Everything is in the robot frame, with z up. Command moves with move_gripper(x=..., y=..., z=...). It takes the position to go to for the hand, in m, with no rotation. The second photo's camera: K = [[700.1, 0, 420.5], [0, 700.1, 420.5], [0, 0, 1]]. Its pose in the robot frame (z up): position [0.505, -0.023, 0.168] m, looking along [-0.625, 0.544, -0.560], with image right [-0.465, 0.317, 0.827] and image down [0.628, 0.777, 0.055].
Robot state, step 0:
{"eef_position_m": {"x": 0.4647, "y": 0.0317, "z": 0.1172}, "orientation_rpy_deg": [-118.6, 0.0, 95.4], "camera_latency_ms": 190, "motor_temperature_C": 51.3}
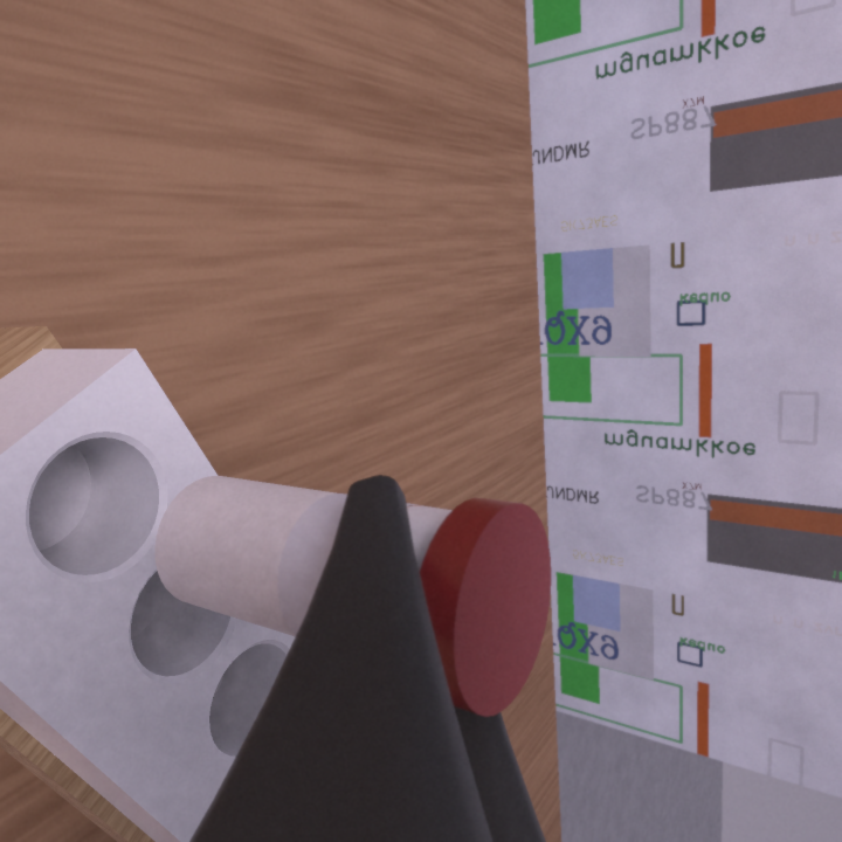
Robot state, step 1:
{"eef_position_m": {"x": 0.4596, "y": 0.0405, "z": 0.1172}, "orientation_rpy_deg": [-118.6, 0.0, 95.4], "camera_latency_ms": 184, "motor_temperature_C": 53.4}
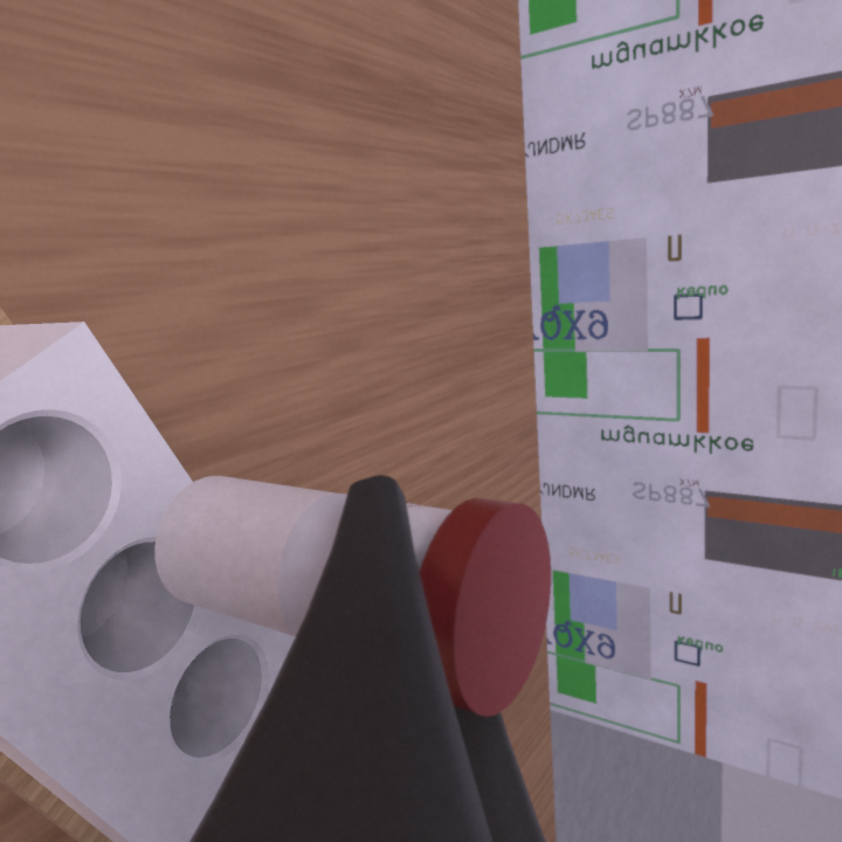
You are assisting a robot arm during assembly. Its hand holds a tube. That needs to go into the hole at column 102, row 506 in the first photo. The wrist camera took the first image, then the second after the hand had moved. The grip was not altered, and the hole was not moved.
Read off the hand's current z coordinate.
0.1172 m
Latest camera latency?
184 ms
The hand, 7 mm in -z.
move_gripper(x=0.4596, y=0.0405, z=0.1102)
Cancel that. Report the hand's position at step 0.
{"x": 0.4647, "y": 0.0317, "z": 0.1172}
